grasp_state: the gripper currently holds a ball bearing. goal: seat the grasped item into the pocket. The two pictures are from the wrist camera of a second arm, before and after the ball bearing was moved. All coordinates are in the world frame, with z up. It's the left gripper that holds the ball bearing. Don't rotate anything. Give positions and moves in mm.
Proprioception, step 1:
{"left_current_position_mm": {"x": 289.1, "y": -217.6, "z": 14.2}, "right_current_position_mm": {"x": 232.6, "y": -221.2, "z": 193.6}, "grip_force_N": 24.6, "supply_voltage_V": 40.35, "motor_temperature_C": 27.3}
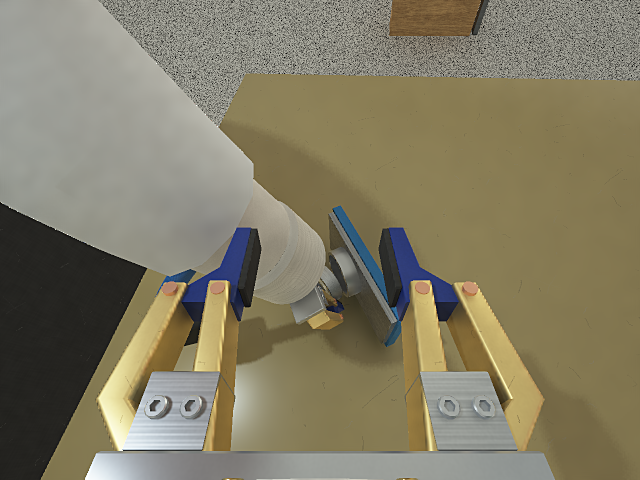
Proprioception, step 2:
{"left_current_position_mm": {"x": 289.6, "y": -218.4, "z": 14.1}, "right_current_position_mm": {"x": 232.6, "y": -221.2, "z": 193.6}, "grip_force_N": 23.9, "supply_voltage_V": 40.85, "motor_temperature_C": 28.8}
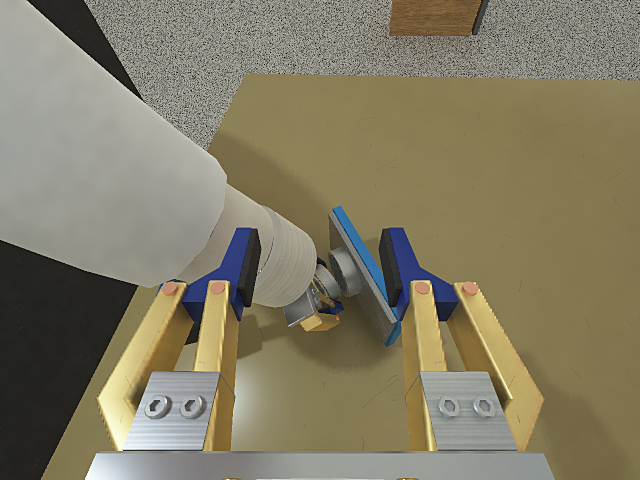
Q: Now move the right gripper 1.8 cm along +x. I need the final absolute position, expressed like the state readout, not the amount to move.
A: {"x": 250.6, "y": -221.2, "z": 193.6}
